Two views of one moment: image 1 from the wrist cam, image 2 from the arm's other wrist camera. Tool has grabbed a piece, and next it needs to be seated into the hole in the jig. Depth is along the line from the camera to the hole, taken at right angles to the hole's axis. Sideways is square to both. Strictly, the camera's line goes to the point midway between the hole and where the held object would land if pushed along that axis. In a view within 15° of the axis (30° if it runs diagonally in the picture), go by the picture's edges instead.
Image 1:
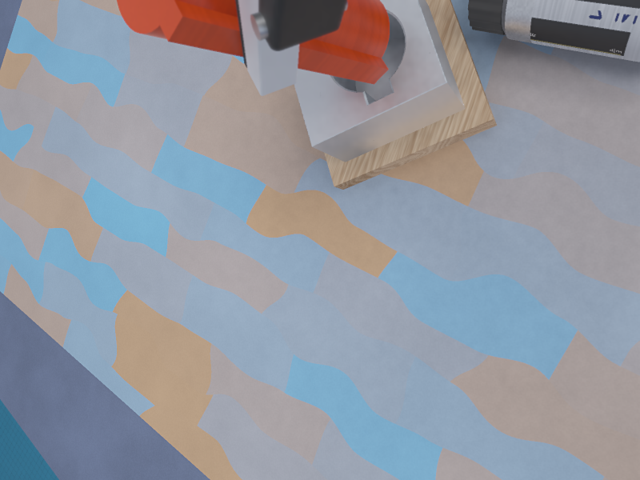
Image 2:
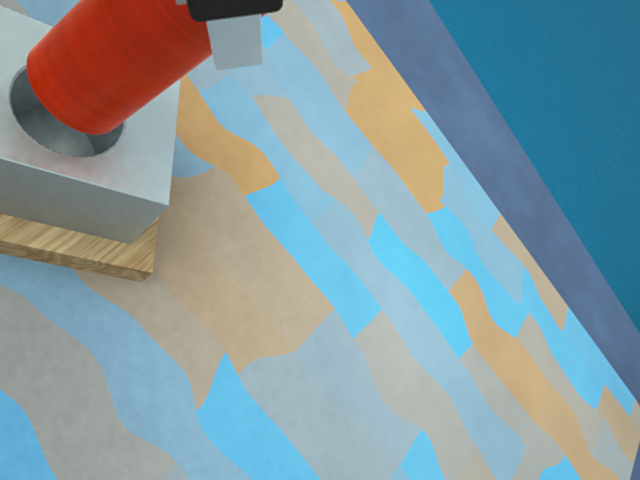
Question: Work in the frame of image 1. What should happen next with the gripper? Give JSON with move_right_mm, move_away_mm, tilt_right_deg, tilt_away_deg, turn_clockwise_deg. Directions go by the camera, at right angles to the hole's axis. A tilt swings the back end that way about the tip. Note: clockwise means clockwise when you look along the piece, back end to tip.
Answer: {"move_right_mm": -1.1, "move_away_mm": 0.0, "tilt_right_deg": 17, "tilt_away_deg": -2, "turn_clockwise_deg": 12}
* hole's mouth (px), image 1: [364, 49]
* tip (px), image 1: [355, 36]
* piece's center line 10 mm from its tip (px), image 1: [337, 30]
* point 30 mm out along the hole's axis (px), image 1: [328, 12]
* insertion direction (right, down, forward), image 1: [0.46, 0.05, 0.89]
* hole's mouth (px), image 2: [70, 107]
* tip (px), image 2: [77, 87]
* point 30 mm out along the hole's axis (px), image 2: [105, 41]
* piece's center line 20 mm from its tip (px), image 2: [123, 47]
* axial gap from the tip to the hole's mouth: 10.1 mm
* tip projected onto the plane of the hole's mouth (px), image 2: [66, 107]
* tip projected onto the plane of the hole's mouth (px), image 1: [366, 47]
